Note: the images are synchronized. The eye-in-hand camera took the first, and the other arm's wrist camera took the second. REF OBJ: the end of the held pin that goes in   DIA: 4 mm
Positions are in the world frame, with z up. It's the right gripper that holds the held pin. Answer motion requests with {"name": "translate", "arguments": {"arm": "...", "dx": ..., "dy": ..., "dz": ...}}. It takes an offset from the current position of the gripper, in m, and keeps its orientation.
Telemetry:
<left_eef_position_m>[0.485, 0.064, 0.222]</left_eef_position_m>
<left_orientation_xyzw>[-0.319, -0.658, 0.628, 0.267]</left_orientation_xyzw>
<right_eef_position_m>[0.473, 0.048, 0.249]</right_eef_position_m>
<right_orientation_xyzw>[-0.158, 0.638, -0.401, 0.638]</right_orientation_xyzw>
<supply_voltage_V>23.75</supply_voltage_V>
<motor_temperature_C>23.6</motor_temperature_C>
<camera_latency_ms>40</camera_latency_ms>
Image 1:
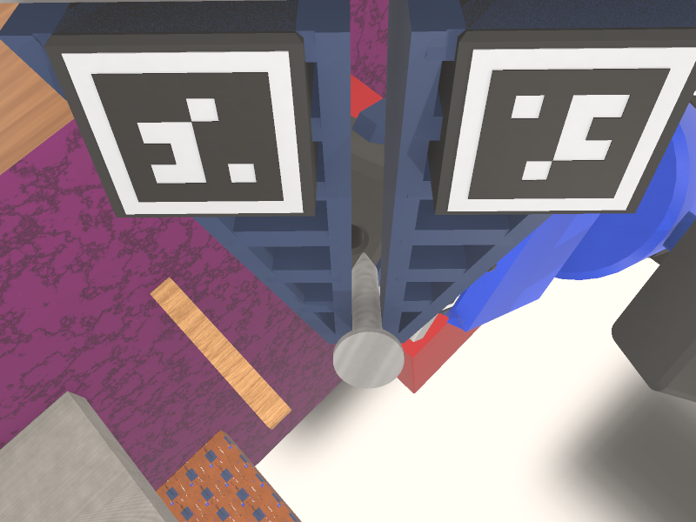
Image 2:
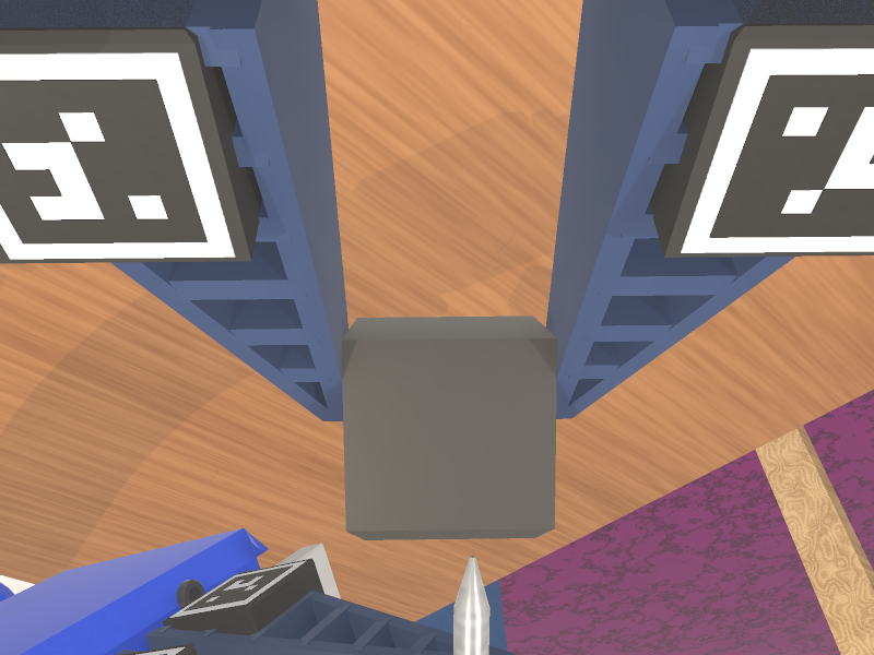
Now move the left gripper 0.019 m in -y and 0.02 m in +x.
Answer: {"name": "translate", "arguments": {"arm": "left", "dx": 0.020, "dy": -0.019, "dz": 0.000}}
